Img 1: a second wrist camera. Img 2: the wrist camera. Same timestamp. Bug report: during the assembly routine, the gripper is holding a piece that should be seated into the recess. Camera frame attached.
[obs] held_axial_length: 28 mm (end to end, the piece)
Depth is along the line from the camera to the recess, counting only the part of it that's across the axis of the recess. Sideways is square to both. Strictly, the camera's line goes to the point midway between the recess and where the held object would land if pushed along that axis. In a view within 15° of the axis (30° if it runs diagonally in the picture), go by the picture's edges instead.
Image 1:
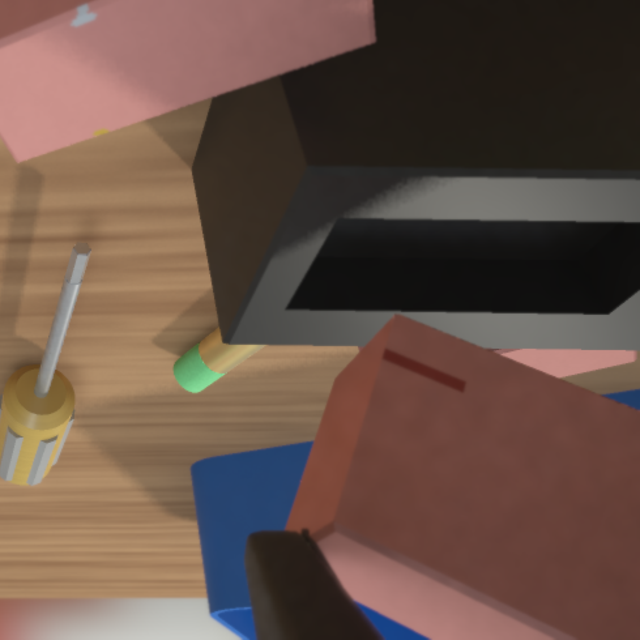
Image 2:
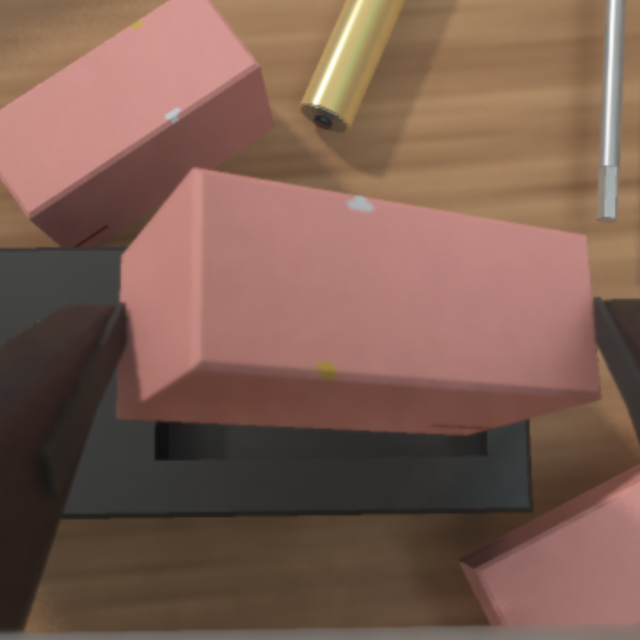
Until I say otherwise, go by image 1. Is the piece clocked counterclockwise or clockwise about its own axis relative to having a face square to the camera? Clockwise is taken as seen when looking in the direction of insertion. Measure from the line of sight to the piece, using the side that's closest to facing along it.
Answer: clockwise

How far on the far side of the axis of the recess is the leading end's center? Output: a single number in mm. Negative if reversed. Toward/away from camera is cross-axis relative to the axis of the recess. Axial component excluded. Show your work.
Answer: Leading end at (555, 424), recess at (485, 270)
Gap along the axis ≈ 22.1 mm
Pushed straight in, it lands at (488, 276)
Its miss has a component of 6.9 px away from the camera
Scale that way ≈ 3.7 px/mm
Offset = 6.9 / 3.7 = 1.9 mm
Answer: 1.9

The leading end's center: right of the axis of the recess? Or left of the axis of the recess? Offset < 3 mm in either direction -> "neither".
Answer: neither

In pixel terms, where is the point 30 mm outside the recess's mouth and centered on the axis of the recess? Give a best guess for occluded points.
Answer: (582, 484)

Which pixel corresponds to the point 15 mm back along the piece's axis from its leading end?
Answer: (537, 538)

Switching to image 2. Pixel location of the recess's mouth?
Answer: (320, 385)

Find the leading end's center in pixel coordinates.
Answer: (303, 353)

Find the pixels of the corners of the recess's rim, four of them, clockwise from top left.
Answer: (157, 317), (482, 313), (487, 456), (154, 460)

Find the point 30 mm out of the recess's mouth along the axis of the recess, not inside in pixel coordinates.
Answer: (309, 354)

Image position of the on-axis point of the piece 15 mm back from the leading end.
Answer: (358, 323)

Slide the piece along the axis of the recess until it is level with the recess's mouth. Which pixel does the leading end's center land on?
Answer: (312, 376)
